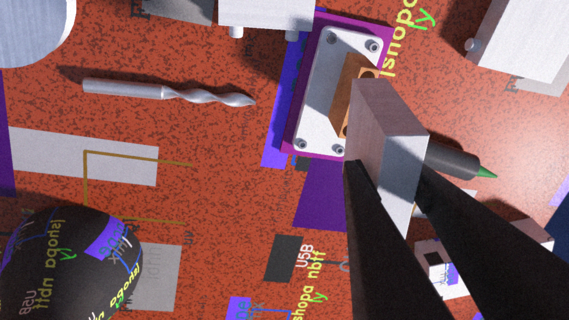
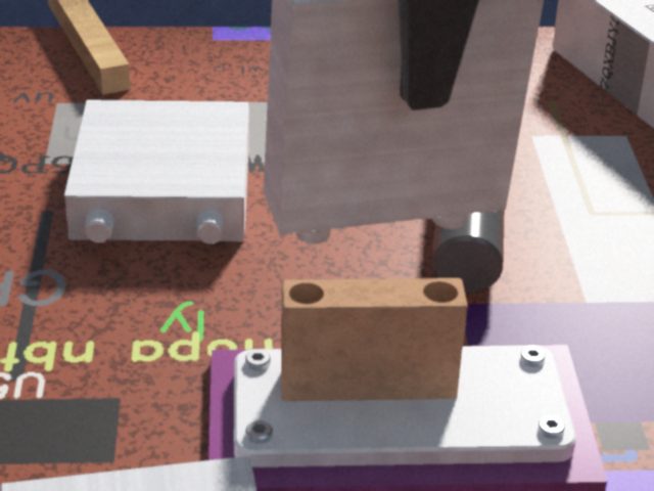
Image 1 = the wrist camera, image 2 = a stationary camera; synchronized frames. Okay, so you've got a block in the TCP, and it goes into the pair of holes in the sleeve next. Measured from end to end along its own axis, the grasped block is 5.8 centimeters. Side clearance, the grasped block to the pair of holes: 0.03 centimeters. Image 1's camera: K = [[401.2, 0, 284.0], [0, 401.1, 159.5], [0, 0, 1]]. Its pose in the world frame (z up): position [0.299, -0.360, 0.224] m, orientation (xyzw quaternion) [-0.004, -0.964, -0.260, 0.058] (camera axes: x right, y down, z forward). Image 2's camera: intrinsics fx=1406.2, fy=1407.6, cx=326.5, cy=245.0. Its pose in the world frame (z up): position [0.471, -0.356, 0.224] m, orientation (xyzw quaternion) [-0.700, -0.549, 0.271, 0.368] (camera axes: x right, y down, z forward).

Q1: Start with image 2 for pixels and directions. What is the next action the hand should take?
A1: Tilt the block's rear end 2° left and 2° away from the camera, pivoting on its leading end. Turn it 12° clockwise, as seen from its rear end. Move the block 1 mm left and 6 mm away from the camera. Then slide it straight in.
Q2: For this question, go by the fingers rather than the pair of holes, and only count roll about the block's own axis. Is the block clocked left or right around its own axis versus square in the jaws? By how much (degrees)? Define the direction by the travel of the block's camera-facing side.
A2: 0°
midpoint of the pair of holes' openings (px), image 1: (358, 105)
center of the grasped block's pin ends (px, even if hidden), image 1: (359, 121)
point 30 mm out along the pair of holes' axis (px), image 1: (376, 130)
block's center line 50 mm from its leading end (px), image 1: (389, 182)
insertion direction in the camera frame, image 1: [-0.11, -0.50, 0.86]
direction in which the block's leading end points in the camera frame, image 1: [-0.06, -0.53, 0.85]
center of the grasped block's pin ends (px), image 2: (381, 227)
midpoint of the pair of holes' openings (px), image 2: (373, 292)
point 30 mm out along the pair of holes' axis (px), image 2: (380, 177)
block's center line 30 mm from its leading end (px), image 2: (395, 105)
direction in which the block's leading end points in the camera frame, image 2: [-0.07, 0.78, 0.62]
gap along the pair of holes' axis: 21 mm
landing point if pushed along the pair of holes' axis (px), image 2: (376, 308)
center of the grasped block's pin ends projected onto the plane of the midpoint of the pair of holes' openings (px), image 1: (347, 104)
